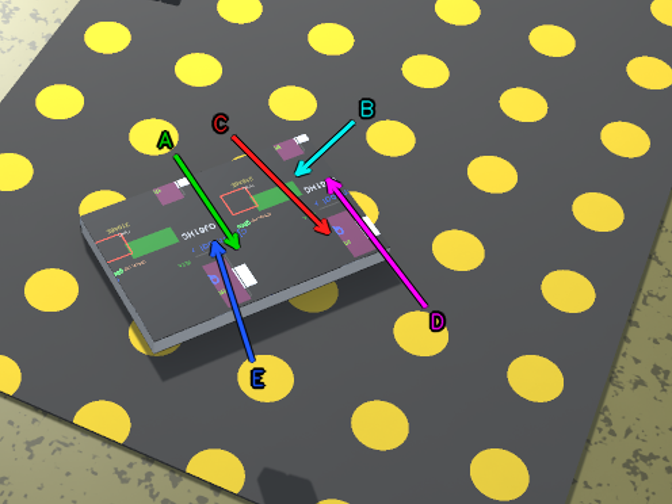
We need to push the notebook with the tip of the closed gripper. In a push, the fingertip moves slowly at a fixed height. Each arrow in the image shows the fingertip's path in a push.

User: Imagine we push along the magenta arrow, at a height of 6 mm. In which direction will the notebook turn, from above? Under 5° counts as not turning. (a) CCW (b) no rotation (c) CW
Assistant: a

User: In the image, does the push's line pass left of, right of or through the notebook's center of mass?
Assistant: Right of it

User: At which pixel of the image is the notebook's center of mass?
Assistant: (233, 238)

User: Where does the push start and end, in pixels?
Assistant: From (425, 306) to (328, 180)
